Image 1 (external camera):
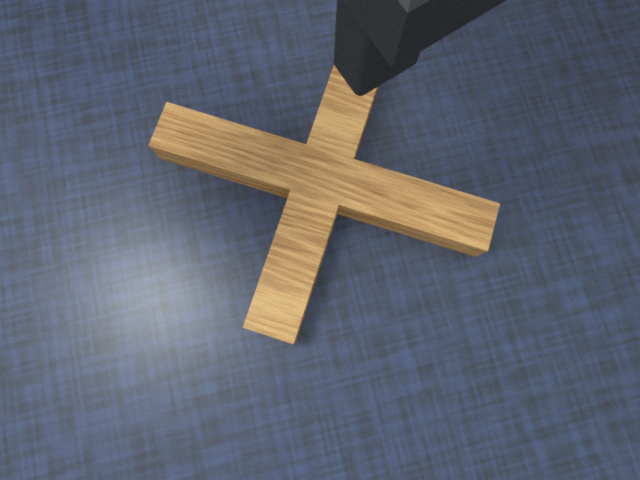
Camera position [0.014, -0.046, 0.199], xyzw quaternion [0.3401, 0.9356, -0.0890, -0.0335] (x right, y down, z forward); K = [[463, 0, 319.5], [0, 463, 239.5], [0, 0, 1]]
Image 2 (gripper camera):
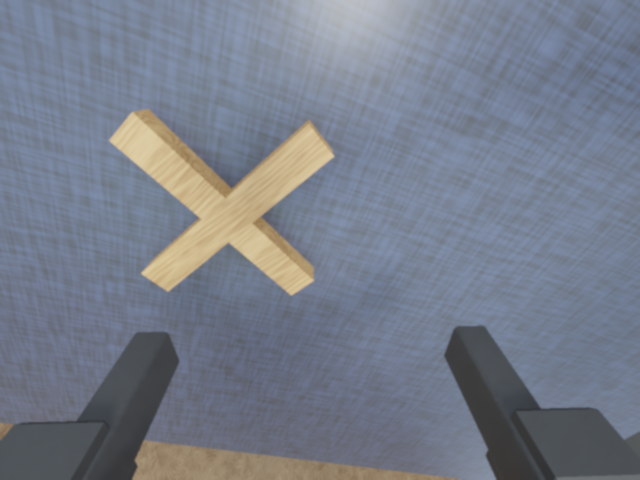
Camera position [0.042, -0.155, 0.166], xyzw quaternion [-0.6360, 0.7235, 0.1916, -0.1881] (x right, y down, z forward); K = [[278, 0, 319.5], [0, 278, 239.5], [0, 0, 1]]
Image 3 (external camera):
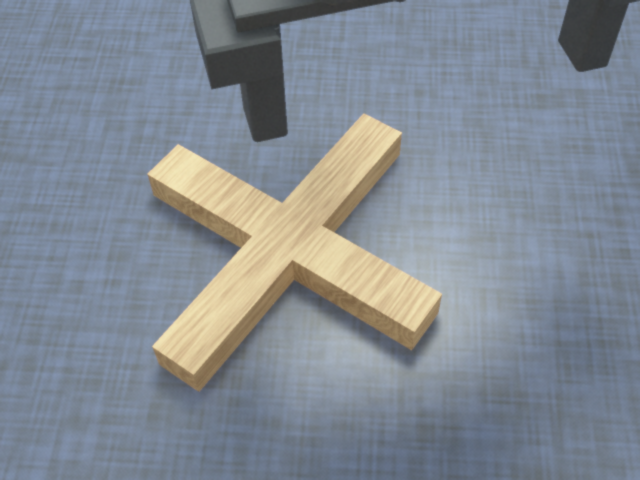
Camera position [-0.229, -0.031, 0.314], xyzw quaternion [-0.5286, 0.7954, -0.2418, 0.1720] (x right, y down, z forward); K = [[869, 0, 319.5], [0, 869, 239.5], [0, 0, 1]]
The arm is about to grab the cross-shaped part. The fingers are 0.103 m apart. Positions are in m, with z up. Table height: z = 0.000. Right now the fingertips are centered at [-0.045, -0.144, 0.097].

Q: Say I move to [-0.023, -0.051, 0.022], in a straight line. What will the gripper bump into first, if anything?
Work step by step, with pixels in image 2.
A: Path of the gripper's tip: [313, 344] to [149, 228]
Height above the table: 0.097 m to 0.022 m
Nothing is in the way.
Answer: Nothing

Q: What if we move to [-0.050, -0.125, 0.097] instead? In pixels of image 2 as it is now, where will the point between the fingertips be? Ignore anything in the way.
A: [268, 357]

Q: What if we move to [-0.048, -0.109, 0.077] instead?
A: [237, 319]
